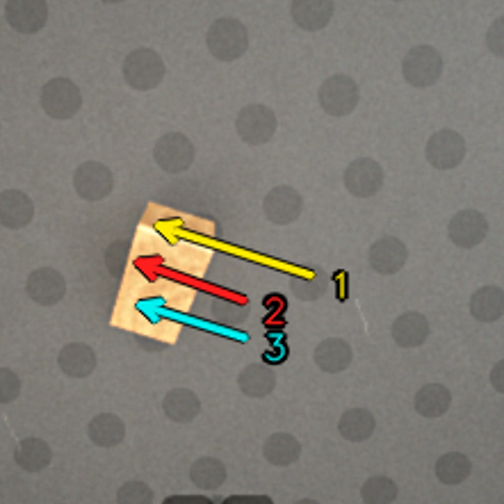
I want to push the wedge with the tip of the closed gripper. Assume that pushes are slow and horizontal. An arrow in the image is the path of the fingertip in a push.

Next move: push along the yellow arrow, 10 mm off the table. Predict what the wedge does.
It slides, and turns counterclockwise by about 55° (seen from above).
